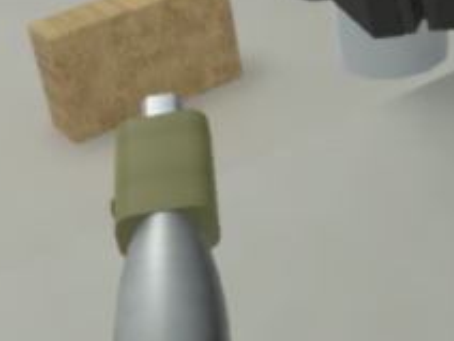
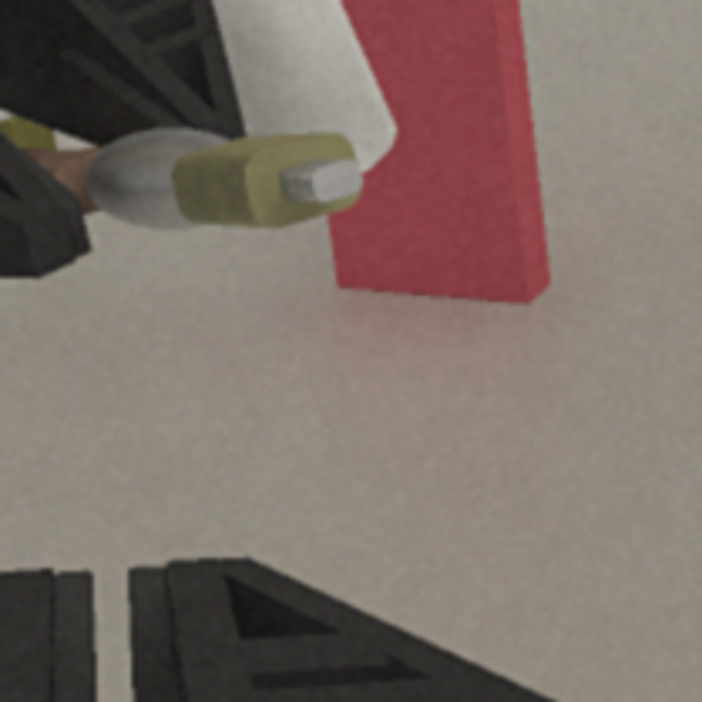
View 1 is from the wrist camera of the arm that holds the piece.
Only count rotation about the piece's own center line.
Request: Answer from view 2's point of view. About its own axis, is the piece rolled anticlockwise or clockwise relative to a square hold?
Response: clockwise
